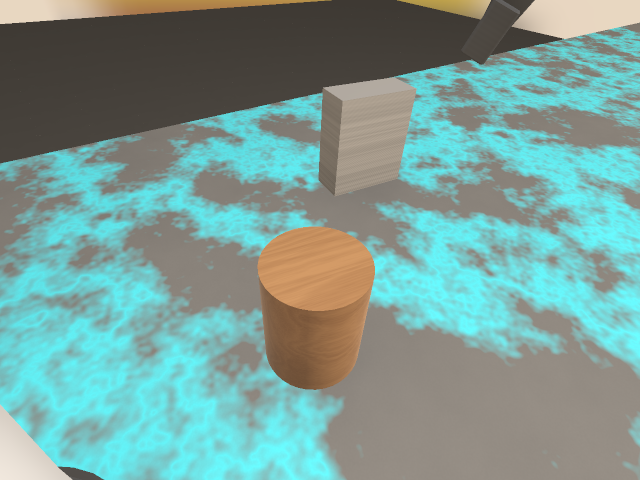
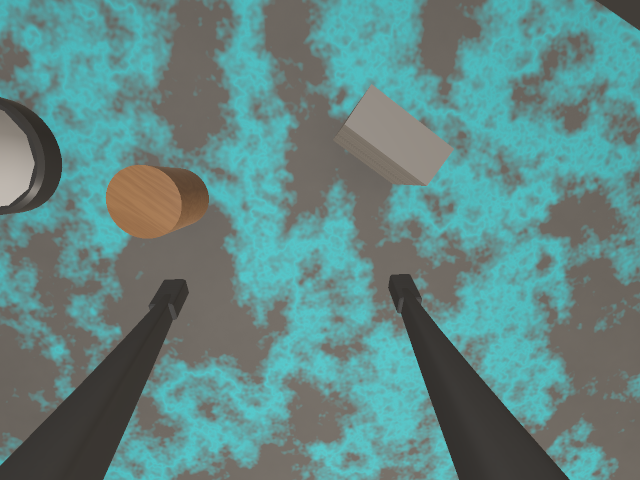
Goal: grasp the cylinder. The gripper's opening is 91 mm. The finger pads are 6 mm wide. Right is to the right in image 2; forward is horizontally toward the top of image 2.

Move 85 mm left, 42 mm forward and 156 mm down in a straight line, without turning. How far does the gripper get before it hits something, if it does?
About 85 mm
